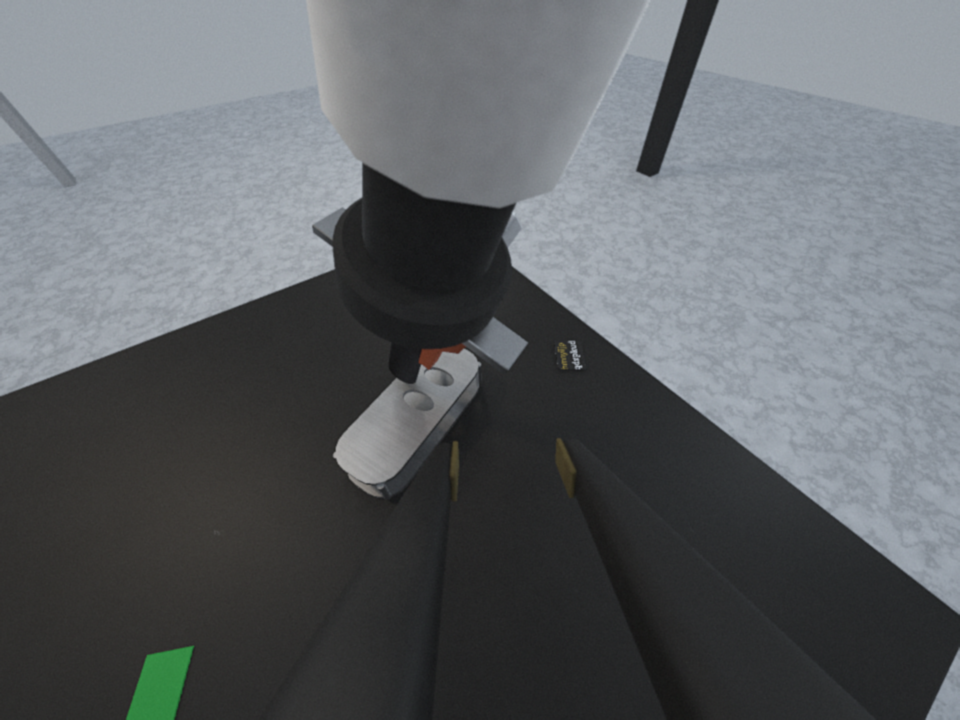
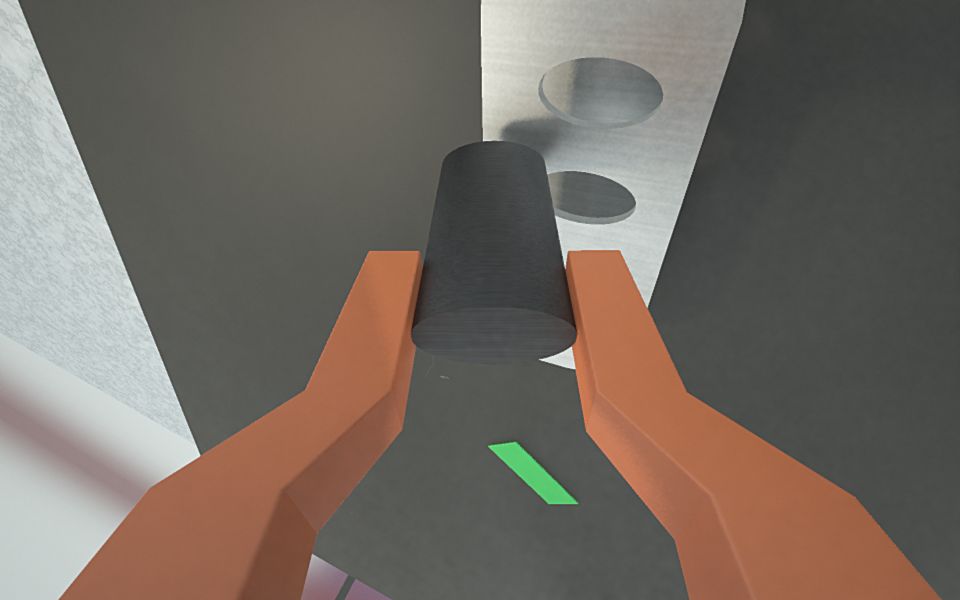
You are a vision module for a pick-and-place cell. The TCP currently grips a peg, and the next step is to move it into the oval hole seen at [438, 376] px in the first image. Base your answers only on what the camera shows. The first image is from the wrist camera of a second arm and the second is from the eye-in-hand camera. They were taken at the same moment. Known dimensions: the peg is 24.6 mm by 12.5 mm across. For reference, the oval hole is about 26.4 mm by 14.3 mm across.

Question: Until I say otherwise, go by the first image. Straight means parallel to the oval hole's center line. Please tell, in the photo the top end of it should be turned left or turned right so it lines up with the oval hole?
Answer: left
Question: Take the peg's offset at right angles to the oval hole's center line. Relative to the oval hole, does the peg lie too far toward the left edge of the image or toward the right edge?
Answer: It lies too far toward the left edge.
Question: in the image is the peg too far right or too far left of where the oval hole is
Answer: too far left
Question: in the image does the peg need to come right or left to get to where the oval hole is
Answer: right
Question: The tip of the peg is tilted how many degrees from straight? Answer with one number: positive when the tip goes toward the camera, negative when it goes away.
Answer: -15.7°
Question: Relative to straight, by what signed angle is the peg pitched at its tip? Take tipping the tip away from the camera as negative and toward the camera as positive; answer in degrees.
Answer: -15.7°
